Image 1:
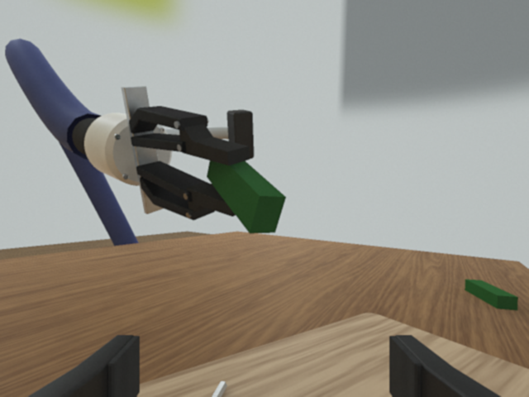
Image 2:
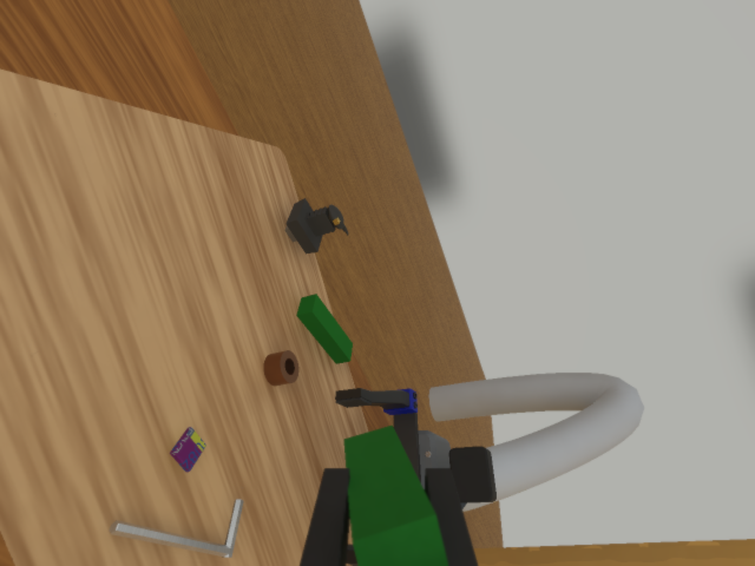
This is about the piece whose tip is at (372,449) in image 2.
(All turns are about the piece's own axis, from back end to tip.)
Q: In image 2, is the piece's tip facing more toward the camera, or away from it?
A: away
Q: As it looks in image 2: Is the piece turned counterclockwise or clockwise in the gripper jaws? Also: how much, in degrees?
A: counterclockwise, 14.0°
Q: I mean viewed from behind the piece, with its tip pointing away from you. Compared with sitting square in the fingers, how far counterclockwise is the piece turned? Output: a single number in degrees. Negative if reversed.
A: 14.0
